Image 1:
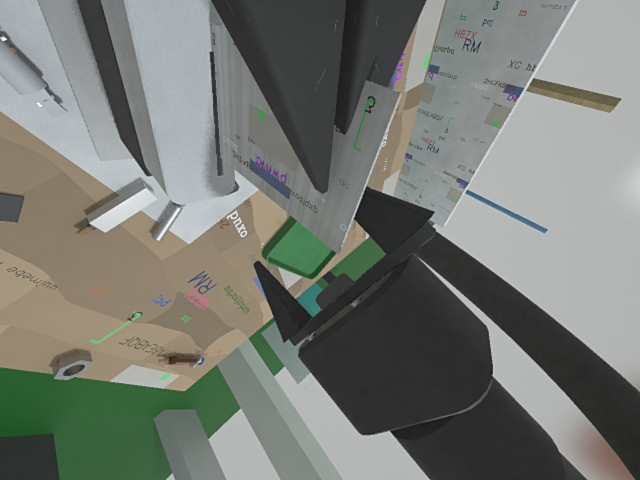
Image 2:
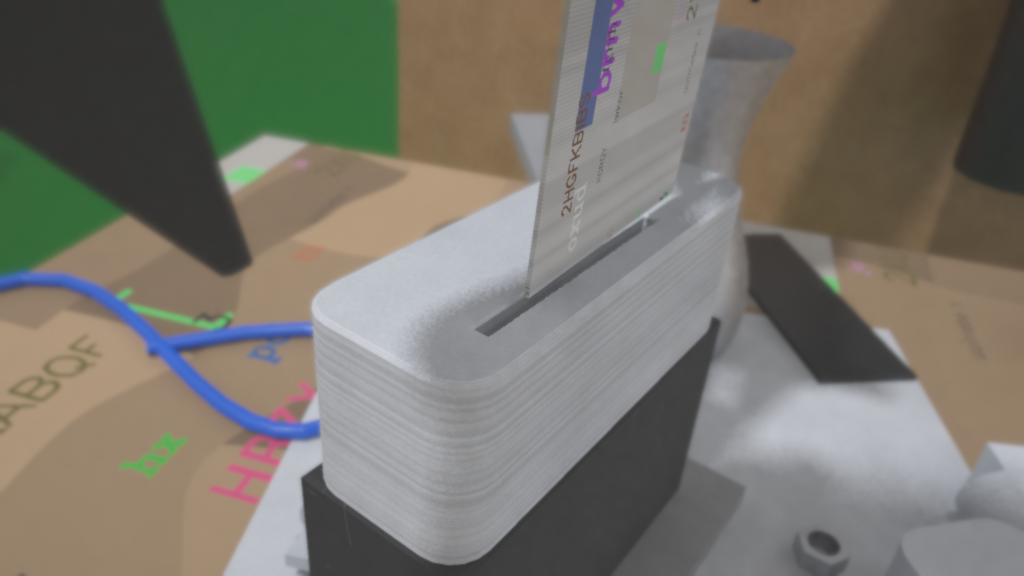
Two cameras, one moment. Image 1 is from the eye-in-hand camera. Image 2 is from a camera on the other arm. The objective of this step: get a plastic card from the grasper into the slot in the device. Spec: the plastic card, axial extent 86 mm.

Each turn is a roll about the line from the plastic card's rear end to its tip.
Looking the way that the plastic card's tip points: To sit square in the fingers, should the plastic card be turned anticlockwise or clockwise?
Anticlockwise

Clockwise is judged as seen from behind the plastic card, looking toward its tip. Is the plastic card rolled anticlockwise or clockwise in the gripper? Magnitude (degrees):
Clockwise, 14.3°

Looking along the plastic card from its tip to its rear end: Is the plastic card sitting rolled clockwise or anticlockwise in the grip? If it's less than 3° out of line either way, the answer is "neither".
Anticlockwise

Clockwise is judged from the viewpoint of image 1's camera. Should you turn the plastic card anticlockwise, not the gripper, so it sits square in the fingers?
Yes
